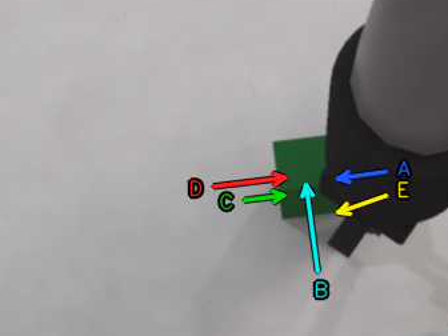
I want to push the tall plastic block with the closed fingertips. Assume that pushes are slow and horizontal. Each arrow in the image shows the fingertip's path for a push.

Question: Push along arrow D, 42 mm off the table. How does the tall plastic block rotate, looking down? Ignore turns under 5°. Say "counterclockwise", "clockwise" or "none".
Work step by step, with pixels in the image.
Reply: The push goes from (214, 186) to (284, 177).
In the image, it goes mostly right.
The center of mass is at (316, 178). Projected to the push's height, it's at (316, 173).
The push's line passes through the center of mass.
Pushing right, through the center of mass, slides it with almost no turn.
Answer: none
